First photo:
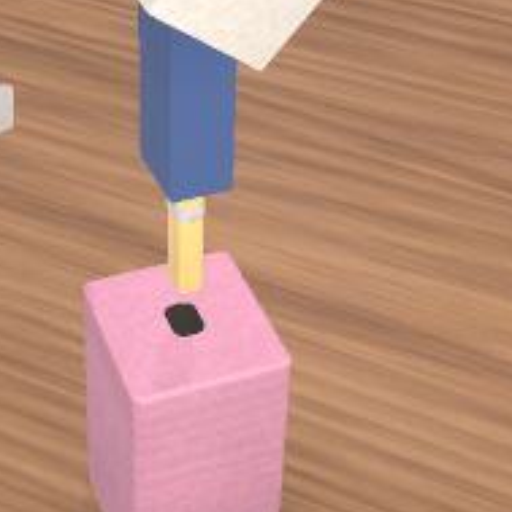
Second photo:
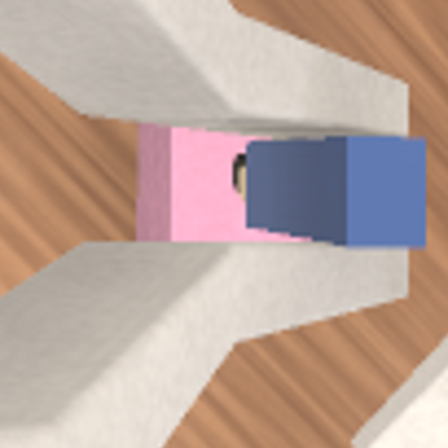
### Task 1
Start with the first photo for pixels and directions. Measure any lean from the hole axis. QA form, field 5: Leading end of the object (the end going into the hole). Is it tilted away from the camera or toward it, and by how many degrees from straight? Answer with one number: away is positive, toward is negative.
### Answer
-2°
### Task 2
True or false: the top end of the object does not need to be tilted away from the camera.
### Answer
True
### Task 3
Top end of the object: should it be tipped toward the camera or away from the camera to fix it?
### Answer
toward
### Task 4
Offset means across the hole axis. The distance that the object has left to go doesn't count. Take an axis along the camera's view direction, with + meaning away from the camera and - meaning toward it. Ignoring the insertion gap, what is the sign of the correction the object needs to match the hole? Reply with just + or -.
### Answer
-
